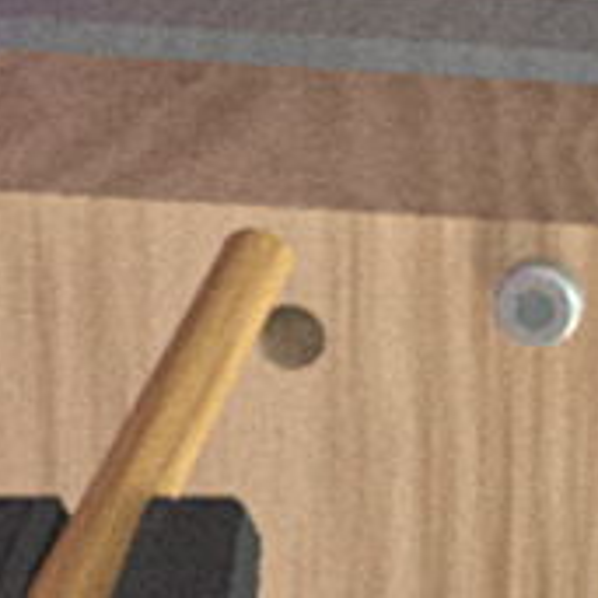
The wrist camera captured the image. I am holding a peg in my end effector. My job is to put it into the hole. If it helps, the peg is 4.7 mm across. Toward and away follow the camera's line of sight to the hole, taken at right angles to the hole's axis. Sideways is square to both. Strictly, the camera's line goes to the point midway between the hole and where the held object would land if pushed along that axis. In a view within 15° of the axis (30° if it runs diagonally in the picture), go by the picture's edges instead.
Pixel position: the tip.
[258, 254]
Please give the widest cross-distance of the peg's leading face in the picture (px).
72 px
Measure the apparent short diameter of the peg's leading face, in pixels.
51 px
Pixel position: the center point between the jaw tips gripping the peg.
[116, 510]
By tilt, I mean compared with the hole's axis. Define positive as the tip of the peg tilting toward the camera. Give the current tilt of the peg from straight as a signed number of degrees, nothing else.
13.9
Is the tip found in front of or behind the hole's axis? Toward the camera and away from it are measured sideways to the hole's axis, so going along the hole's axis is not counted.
in front
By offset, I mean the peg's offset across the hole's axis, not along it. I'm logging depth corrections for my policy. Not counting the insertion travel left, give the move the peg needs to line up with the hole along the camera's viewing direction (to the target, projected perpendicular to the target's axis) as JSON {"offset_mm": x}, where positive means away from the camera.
{"offset_mm": 7.8}
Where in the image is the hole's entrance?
[290, 337]
